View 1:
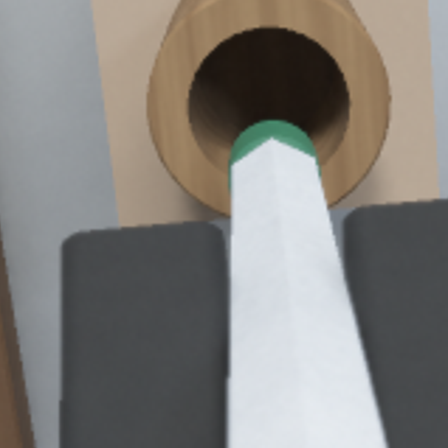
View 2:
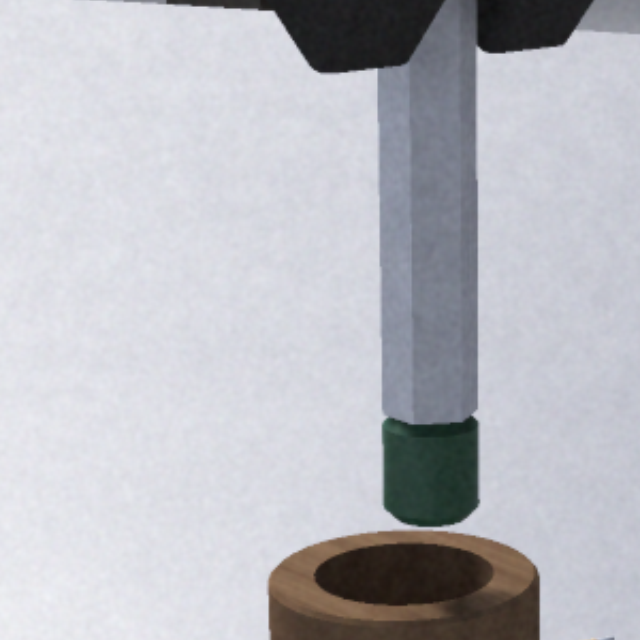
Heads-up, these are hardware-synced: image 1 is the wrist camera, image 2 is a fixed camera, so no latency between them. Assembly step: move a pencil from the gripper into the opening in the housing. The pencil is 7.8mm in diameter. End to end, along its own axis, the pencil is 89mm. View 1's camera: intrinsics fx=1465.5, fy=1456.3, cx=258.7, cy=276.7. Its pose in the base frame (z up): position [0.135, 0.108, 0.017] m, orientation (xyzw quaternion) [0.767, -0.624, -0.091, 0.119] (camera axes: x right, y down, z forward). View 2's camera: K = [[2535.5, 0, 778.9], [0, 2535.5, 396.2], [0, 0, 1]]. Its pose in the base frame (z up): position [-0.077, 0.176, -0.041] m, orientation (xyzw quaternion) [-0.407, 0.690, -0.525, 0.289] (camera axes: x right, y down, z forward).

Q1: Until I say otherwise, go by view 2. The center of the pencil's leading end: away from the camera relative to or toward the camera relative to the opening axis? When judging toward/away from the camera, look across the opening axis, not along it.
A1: toward
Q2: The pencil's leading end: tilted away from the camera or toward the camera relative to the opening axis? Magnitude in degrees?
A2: 1° toward
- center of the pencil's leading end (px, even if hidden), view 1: (272, 161)
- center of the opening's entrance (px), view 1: (268, 107)
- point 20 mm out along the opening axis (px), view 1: (272, 154)
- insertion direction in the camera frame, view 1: [-0.01, -0.30, 0.95]
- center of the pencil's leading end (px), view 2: (431, 515)
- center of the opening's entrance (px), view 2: (404, 573)
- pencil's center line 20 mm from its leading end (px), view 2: (429, 278)
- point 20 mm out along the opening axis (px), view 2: (401, 343)
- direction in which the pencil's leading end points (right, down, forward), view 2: [-0.03, 0.96, 0.27]
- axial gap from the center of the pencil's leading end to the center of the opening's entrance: 6 mm
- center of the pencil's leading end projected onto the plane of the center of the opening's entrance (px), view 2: (432, 584)
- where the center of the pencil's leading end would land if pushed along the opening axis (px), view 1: (271, 147)
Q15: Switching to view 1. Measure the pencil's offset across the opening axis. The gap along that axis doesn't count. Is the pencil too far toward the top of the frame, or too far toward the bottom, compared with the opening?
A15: Too far toward the bottom
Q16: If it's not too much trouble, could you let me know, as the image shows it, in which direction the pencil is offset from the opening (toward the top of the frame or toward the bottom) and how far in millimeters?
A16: Toward the bottom of the frame, 4 mm
